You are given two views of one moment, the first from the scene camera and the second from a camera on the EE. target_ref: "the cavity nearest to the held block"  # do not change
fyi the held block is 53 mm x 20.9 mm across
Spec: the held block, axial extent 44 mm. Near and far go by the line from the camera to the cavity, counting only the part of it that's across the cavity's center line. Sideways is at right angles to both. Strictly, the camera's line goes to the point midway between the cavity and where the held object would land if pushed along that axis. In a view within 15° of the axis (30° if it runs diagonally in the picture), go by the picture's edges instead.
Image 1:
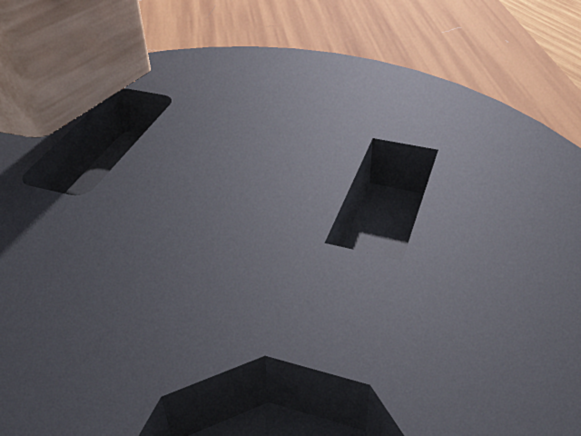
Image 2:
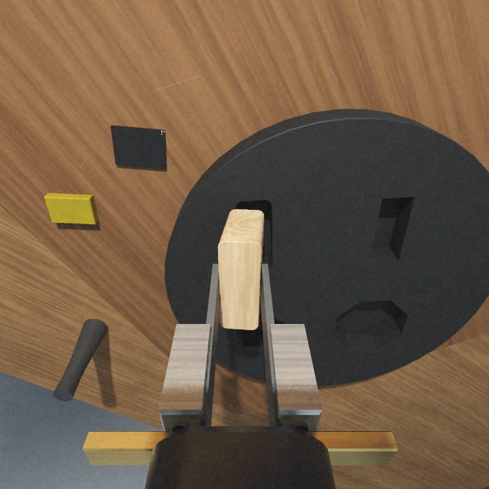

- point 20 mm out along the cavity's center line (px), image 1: [87, 77]
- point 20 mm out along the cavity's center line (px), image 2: [256, 256]
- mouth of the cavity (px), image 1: [102, 136]
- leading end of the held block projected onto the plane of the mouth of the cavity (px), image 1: [85, 132]
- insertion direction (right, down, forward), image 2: [0.00, -0.56, 0.83]
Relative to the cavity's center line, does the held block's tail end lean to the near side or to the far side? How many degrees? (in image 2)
near side, 7°
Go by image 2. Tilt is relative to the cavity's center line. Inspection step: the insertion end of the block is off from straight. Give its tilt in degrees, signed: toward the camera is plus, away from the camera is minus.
-7°
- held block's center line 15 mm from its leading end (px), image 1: [63, 47]
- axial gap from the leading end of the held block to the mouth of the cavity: 12.4 mm
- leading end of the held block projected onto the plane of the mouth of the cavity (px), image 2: [245, 238]
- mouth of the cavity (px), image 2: [255, 238]
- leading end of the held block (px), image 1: [76, 97]
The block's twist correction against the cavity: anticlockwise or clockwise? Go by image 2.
The twist correction is anticlockwise.
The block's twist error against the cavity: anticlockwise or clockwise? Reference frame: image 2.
The twist error is clockwise.
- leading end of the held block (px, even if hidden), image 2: [246, 249]
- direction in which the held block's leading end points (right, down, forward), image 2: [0.09, -0.45, 0.89]
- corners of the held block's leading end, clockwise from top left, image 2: [229, 209], [263, 210], [260, 285], [230, 283]
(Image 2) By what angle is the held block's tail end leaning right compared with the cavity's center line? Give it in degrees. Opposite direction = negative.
-5
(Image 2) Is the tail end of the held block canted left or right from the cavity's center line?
left
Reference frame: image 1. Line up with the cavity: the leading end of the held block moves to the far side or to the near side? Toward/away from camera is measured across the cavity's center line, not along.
near side
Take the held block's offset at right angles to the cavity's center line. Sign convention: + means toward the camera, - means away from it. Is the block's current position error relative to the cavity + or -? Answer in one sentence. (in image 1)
The error is -.
